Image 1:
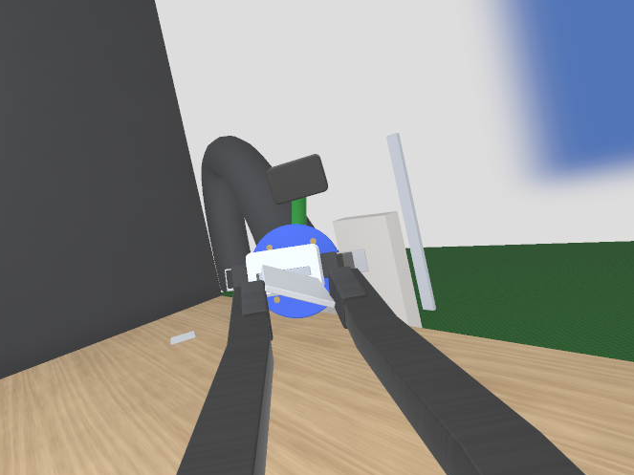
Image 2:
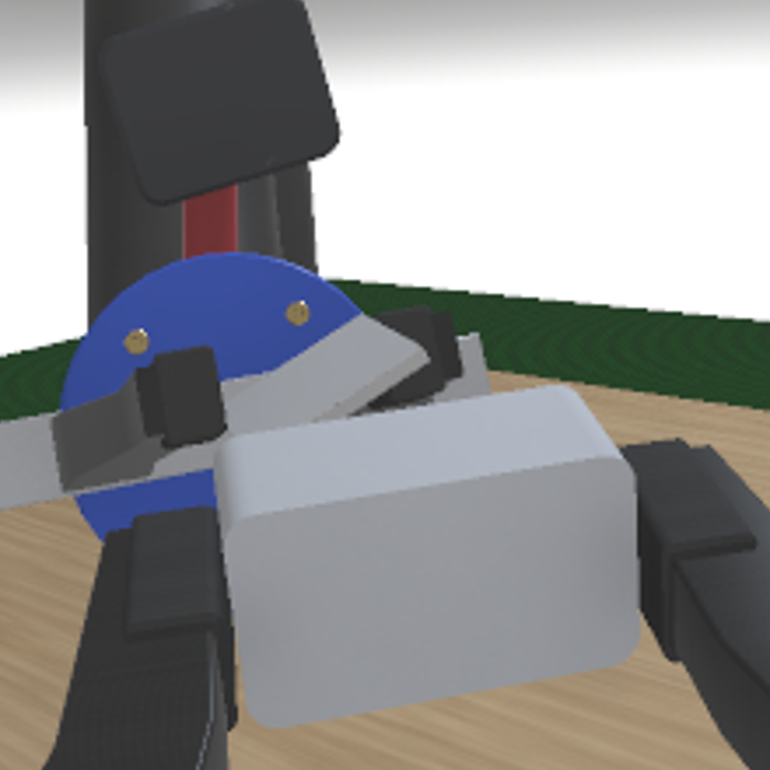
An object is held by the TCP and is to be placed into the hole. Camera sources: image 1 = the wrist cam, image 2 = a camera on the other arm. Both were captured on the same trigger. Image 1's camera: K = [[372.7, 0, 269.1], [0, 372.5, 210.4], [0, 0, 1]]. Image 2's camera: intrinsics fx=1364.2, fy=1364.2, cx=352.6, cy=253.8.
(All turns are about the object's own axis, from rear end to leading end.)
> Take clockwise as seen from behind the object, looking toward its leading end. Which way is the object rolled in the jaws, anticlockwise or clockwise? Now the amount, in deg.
23° clockwise
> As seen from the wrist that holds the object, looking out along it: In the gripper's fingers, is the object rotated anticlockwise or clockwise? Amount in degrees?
23° clockwise
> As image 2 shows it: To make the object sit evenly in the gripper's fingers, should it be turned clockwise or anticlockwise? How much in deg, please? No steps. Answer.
23° clockwise
